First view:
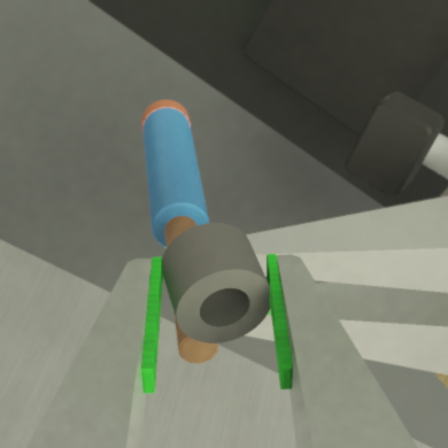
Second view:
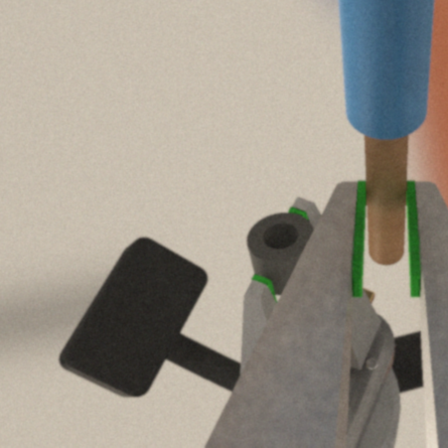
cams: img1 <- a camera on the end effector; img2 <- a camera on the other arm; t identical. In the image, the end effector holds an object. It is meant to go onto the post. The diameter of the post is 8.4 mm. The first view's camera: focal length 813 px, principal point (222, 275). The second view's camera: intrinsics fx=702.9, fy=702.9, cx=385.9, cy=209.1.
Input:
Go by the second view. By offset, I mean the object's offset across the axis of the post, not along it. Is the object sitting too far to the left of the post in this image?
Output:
Yes
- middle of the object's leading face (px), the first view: (206, 259)
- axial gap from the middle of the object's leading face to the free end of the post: 6 mm
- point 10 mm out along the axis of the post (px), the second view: (386, 273)
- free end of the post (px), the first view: (198, 350)
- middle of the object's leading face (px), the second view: (280, 235)
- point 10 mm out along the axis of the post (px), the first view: (203, 383)

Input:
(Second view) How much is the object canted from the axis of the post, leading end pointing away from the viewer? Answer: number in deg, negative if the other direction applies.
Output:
9

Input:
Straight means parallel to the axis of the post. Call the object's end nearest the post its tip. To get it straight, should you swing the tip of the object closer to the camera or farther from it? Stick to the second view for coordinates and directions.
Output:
closer

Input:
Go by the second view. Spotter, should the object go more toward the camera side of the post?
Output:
Yes

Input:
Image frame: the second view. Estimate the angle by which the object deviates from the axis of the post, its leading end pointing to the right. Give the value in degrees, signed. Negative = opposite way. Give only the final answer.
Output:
-1
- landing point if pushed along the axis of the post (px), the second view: (277, 221)
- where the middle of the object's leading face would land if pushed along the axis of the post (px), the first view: (203, 240)
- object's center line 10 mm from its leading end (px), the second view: (286, 262)
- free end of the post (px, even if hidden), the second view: (386, 251)

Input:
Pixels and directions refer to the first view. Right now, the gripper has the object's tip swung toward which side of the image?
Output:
Left

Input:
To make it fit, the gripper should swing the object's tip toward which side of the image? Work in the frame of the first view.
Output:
Right
